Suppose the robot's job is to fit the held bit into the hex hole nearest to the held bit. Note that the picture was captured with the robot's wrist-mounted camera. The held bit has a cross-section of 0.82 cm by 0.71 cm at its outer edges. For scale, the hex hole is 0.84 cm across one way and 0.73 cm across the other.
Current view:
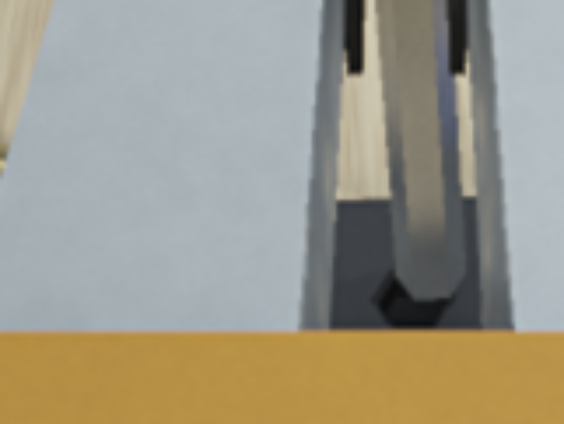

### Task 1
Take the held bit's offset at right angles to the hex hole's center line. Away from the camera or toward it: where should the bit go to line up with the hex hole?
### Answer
Toward it

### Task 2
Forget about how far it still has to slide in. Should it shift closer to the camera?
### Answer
Yes

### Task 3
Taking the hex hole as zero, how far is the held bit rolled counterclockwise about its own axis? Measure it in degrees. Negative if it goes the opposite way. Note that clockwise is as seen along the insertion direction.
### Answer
0

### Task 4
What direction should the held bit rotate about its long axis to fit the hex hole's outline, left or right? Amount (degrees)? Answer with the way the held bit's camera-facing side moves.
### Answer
0°

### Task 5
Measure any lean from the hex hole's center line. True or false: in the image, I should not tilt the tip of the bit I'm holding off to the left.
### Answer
False
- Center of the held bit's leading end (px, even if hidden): (431, 277)
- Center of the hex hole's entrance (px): (413, 298)
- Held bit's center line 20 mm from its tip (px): (423, 148)
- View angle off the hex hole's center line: 40°
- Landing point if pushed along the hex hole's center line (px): (431, 285)
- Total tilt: 2°
